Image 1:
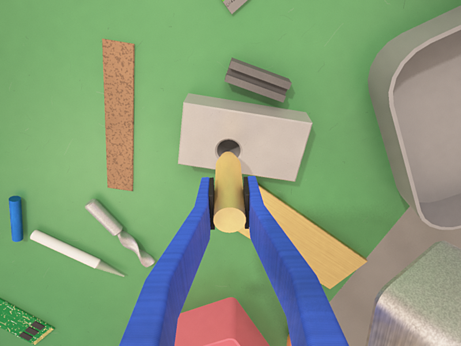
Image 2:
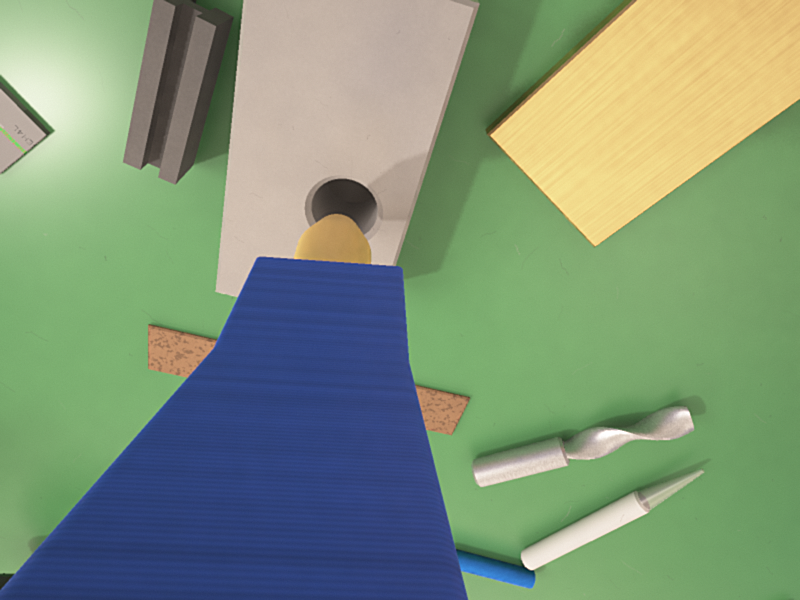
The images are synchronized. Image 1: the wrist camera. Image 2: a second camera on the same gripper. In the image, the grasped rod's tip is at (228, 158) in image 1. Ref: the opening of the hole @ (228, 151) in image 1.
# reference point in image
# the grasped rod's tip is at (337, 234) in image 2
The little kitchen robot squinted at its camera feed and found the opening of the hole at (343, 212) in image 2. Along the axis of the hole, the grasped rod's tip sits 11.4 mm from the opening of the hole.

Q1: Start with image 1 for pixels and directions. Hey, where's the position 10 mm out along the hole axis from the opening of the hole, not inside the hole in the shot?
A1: (228, 157)
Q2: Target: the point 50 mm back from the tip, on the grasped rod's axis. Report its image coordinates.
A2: (229, 204)
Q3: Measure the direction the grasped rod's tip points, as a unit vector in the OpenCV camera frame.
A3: [-0.01, -0.52, 0.85]
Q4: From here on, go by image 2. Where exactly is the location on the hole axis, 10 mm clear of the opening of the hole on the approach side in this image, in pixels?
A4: (338, 231)
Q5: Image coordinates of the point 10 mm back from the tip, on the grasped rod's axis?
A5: (334, 255)
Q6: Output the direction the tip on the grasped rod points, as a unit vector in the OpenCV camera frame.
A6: [-0.01, -0.54, 0.84]
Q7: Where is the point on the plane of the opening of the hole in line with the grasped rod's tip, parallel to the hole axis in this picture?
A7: (343, 212)
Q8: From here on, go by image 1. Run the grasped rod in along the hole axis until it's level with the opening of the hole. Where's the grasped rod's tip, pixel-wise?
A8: (228, 151)
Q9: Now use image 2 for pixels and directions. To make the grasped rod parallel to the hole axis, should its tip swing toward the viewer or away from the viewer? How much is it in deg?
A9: Toward, 2.8°
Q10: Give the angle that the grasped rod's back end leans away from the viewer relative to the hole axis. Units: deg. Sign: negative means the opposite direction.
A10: -2.8
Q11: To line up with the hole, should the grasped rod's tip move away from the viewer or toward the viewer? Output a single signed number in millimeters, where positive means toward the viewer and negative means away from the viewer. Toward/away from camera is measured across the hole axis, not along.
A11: 0.1
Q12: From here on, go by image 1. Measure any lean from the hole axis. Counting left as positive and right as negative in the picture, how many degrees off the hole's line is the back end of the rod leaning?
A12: -2.5°
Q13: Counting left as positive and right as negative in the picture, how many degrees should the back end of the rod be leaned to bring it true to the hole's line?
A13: 2.5°
